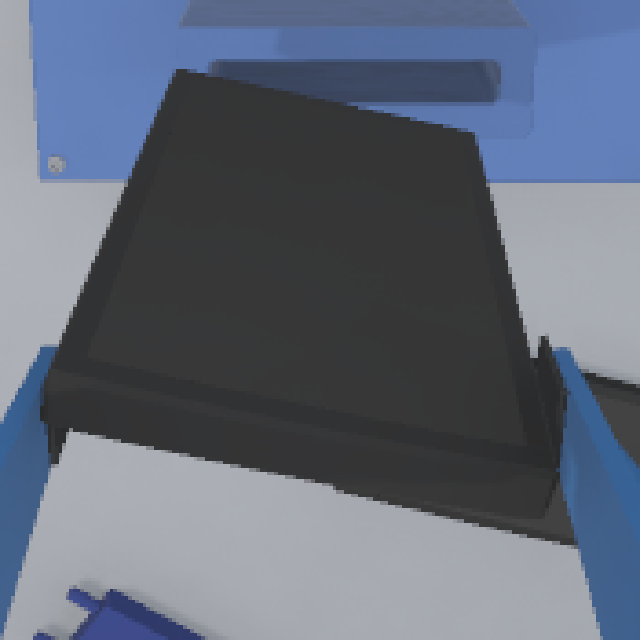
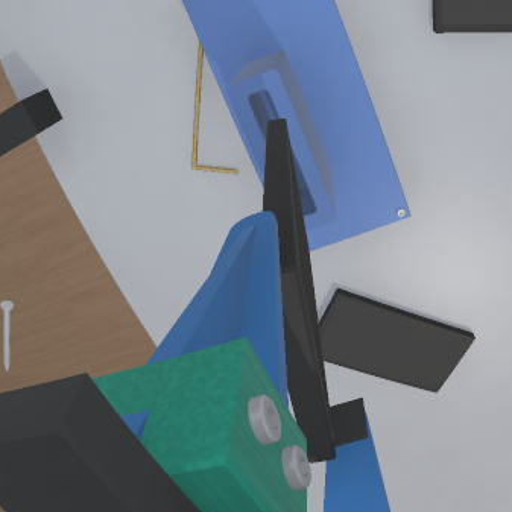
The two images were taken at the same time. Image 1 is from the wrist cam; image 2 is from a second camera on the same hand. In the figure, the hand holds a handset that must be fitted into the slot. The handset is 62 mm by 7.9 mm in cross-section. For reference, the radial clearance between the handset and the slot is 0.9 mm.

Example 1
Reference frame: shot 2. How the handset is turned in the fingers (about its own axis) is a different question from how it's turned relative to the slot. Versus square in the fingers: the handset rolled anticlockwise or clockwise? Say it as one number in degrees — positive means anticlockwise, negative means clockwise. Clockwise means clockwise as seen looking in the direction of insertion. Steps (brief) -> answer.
Across its tip, its midline runs from [281, 189] to [296, 187]
Square in the fingers, that would run from [282, 191] to [295, 186]
So it's rolled about 12° clockwise
Answer: -12
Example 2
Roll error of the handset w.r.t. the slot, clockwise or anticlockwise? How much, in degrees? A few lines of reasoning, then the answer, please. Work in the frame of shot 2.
Across its tip, its midline runs from [281, 189] to [296, 187]
Matched to the slot, that would run from [282, 191] to [295, 186]
So it's rolled about 12° clockwise
Answer: Clockwise, 12°
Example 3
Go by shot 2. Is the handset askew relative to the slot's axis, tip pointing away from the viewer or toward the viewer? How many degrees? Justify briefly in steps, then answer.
If it were straight, the handset would be seen about 22° from end-on
It's seen about 22° from end-on
Its rear end leans 22 - 22 = 0°
Answer: 0°
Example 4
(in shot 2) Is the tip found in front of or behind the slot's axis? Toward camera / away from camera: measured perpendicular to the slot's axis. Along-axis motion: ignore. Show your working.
Shot 2: tip at [288, 188], slot at [283, 156]
Shot 1: tip at [322, 116], slot at [355, 82]
Let g be the gap along the axis, d the offset away from shot 2's camera, and s the offset to the right in shot 2
s ≈ 4.1 mm
In shot 2 it looks 13.3 mm out along the axis: 0.31 g + 0.95 d - 0.03 s = 13.3
In shot 1 it looks 5.9 mm out along the axis: 0.27 g - 0.57 d + 0.78 s = 5.9
Solving: g = 23.6 mm, d = 6.4 mm
Answer: Behind
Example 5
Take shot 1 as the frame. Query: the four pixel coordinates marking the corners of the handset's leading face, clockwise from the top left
[178, 71], [471, 134], [463, 162], [173, 99]
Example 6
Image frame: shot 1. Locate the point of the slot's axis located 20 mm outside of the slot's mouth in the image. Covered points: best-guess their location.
[359, 108]
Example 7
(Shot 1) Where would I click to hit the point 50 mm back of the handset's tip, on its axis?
[316, 218]
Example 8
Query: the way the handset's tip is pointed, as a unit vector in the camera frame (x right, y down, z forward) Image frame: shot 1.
[0.07, -0.34, 0.94]
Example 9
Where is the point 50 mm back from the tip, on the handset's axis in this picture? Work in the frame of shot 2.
[292, 244]
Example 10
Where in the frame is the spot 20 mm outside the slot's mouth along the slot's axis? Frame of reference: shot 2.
[281, 170]
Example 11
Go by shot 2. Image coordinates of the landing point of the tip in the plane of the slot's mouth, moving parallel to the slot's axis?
[290, 170]
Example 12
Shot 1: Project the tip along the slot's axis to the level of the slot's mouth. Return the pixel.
[321, 85]
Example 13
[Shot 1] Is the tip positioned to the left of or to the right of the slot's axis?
Left
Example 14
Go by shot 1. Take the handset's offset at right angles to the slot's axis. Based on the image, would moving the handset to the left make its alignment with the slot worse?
Yes
